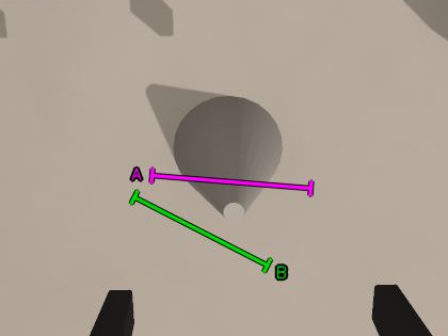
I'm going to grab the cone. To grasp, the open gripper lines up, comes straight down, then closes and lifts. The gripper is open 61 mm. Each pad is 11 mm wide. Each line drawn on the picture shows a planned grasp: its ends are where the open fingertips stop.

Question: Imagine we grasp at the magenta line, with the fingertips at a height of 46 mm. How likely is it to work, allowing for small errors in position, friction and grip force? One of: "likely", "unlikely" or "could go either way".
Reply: likely
